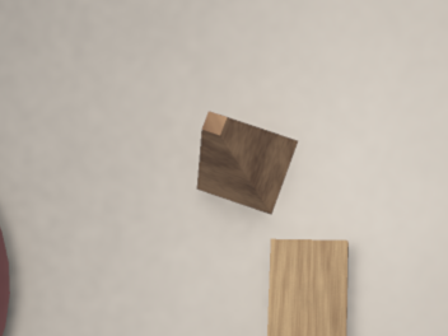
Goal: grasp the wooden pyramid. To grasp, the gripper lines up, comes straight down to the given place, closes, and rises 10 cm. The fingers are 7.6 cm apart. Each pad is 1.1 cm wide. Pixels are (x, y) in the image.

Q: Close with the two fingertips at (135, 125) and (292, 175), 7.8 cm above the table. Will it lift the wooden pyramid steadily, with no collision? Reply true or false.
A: true
